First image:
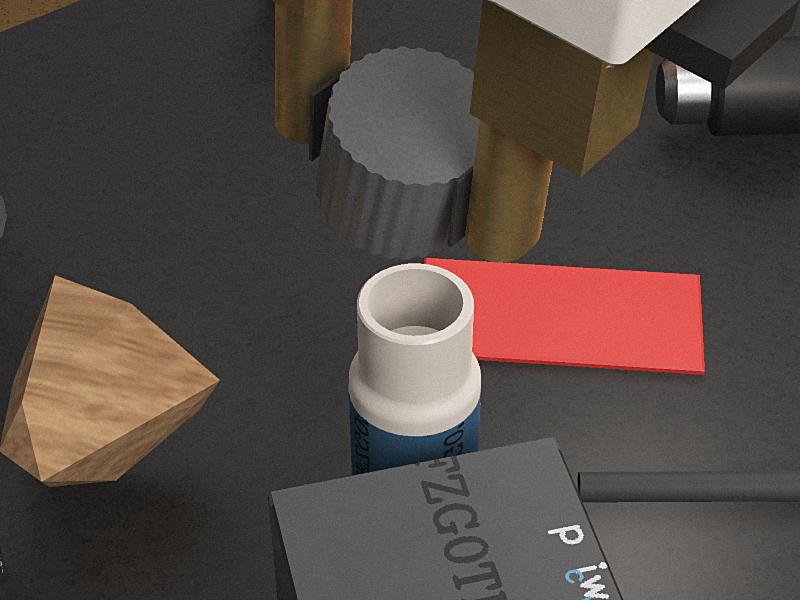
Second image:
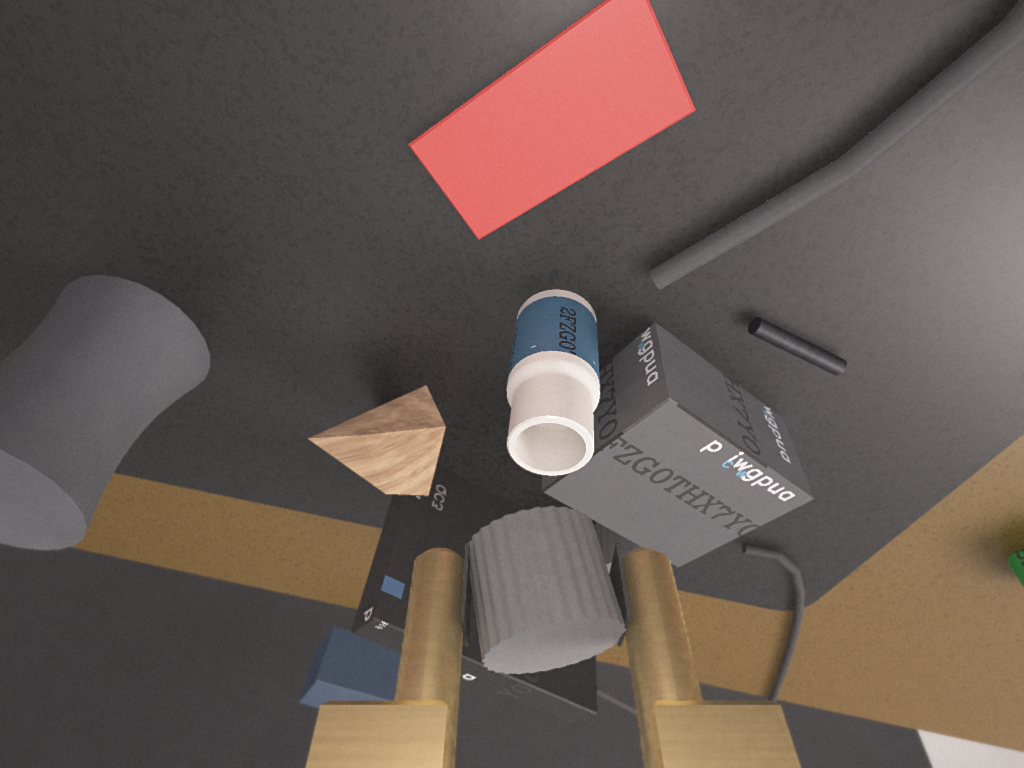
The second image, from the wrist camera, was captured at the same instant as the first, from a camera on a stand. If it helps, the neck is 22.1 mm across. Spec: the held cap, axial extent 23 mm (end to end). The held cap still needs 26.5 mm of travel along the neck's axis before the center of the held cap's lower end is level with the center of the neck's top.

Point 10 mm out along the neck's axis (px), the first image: (415, 262)
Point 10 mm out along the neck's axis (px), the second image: (548, 479)
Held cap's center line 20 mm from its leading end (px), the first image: (411, 123)

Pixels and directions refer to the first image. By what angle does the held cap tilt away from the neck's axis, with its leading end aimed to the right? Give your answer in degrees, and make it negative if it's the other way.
-8.1
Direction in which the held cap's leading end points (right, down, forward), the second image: [-0.19, -0.73, 0.66]
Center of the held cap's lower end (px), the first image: (395, 191)
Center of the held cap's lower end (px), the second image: (530, 541)
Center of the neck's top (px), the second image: (550, 448)
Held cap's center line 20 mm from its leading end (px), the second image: (551, 633)
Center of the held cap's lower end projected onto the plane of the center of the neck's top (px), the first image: (396, 298)
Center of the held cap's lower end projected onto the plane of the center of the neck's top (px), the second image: (536, 451)
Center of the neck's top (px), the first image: (415, 301)

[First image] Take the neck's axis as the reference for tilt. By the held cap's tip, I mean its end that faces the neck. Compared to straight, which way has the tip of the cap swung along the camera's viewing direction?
Away from the camera

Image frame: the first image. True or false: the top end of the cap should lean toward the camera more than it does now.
False
